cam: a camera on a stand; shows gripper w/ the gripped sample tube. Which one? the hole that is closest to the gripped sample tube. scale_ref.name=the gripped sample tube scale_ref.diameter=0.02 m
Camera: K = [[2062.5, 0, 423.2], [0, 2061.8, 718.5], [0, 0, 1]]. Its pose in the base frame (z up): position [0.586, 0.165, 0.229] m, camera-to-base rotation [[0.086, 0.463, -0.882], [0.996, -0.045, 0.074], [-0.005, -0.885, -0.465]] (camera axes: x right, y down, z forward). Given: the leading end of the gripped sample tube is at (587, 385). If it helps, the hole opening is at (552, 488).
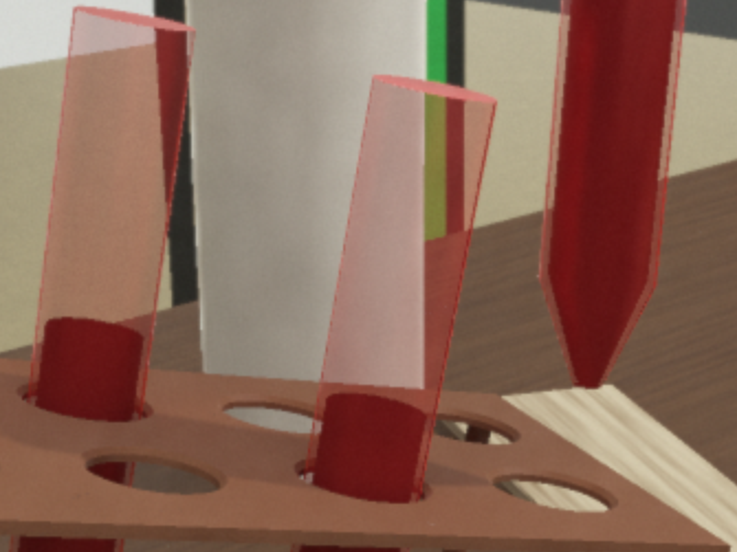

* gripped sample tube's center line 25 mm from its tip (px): (601, 239)
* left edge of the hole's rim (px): (492, 475)
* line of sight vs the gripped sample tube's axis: 77.0°
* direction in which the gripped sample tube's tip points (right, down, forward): [-0.06, 0.92, 0.38]
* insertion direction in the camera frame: [-0.19, 0.91, 0.38]
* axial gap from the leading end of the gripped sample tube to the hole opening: 19.7 mm
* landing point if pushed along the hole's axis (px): (563, 493)
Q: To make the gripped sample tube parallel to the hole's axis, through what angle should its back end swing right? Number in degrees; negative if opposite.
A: 7.1
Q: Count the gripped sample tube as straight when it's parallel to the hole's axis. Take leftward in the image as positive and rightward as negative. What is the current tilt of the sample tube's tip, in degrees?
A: -7.1°
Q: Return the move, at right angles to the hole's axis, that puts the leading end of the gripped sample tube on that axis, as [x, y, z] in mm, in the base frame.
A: [-2.2, -1.6, 0.2]
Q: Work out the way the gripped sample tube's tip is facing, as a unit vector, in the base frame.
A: [0.08, -0.08, -0.99]
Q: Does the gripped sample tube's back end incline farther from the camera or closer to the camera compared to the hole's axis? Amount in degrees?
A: 0.9° closer
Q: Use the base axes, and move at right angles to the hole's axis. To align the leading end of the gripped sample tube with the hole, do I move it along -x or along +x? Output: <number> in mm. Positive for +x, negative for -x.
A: -2.2
